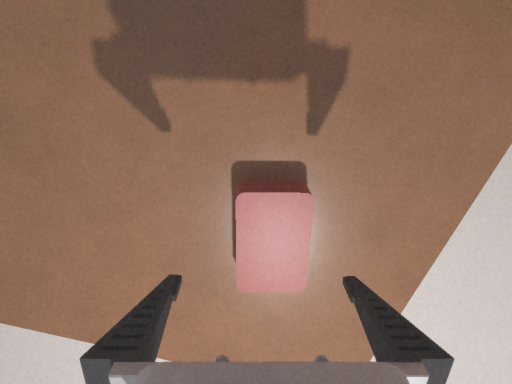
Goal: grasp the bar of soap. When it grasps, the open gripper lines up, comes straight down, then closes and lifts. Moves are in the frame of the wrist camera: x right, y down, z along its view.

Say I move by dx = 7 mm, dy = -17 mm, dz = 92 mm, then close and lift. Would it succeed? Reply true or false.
true

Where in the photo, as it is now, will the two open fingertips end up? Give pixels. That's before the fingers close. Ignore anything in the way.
[216, 227] and [319, 229]

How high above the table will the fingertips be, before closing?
4 mm

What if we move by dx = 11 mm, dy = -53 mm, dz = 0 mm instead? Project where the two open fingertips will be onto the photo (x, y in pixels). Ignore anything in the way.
[201, 181] and [361, 184]

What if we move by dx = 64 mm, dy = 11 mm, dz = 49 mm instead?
[290, 274] and [413, 275]

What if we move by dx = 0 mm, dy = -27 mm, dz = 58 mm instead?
[201, 218] and [320, 220]

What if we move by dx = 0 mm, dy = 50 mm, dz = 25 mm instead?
[191, 347] and [331, 347]

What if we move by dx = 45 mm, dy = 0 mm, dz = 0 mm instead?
[264, 277] and [423, 279]

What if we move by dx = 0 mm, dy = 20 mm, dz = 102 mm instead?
[210, 268] and [309, 269]

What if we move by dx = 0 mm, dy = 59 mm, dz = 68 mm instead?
[203, 330] and [317, 331]

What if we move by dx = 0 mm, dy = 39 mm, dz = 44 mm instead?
[197, 316] and [324, 317]
